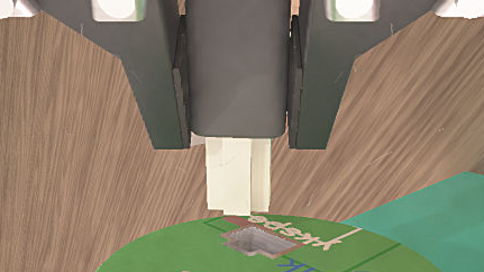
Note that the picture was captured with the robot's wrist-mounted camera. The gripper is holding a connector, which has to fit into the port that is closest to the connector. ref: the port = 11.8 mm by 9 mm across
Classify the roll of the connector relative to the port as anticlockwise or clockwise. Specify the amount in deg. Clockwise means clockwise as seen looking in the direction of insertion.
40° anticlockwise

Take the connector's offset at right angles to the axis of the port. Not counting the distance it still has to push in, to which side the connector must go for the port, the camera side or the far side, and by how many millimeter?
To the camera side, 6.7 mm.

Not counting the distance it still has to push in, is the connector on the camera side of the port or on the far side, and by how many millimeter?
On the far side, 6.7 mm.

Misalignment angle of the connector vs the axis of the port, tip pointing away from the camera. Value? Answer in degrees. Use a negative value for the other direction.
3

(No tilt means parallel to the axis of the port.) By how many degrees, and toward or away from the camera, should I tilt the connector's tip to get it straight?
3 degrees, toward the camera.
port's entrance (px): (261, 240)
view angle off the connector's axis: 67°
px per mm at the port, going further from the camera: 2.1
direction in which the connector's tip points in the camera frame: [-0.01, 0.89, 0.46]
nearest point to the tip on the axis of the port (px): (262, 217)
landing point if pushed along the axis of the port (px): (239, 226)
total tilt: 4°
